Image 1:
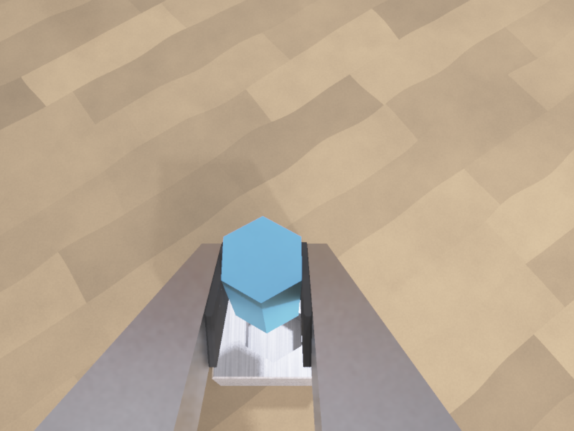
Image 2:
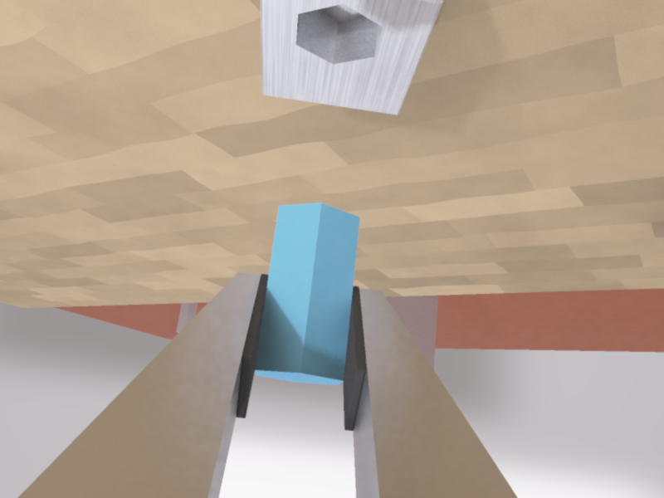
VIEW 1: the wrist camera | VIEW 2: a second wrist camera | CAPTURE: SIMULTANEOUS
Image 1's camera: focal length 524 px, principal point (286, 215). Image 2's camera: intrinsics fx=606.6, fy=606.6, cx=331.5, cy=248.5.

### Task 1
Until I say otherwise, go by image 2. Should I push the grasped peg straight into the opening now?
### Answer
Yes. It's lined up and straight, so push it straight in.
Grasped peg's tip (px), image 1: (267, 297)
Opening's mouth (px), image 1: (273, 329)
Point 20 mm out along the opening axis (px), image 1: (272, 319)
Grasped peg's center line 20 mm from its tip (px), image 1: (264, 280)
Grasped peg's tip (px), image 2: (317, 219)
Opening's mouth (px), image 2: (337, 36)
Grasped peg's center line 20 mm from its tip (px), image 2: (308, 295)
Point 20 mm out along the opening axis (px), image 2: (330, 97)
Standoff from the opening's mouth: 55.5 mm
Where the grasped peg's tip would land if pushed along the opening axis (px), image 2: (340, 36)
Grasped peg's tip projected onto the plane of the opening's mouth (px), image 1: (271, 330)
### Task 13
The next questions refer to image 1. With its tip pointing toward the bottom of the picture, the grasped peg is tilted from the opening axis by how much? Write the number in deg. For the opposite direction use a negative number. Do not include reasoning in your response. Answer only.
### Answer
0
